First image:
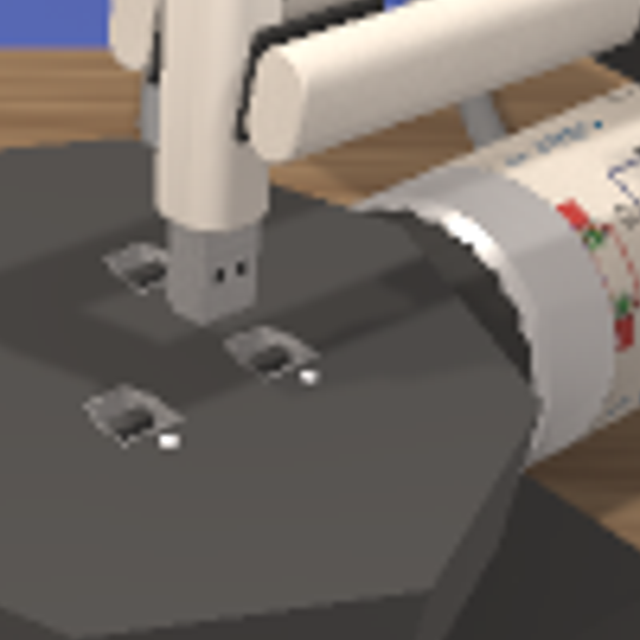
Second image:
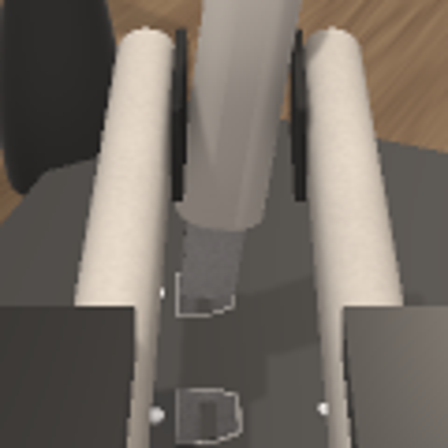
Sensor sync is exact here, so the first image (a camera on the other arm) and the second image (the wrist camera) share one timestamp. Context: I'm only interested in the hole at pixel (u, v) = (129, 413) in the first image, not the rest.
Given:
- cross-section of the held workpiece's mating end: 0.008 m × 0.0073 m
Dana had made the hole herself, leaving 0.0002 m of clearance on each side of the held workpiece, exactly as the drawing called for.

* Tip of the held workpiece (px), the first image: (206, 304)
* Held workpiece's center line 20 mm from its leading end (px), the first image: (214, 146)
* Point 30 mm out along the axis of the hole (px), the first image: (165, 194)
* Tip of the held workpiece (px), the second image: (206, 279)
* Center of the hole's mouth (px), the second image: (203, 293)
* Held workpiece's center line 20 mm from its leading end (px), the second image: (227, 154)
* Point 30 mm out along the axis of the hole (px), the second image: (201, 118)
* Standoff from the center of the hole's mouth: 11 mm
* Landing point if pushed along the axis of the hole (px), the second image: (207, 344)
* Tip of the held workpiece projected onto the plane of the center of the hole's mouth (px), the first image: (191, 382)
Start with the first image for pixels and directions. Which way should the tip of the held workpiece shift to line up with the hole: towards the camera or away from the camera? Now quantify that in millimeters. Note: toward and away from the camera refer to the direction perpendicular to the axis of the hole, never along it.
Towards, 8 mm
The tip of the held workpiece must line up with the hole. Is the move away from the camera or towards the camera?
Towards
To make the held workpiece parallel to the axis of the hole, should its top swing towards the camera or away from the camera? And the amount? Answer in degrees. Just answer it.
Towards, 5 degrees
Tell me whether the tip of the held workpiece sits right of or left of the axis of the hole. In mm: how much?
Right, 7 mm
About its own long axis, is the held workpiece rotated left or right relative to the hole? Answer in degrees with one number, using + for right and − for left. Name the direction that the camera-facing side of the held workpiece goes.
-3
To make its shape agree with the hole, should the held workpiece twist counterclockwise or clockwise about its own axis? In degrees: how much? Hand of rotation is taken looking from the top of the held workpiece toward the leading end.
Counterclockwise, 3 degrees
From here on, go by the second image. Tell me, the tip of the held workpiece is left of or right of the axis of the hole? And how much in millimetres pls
0 mm
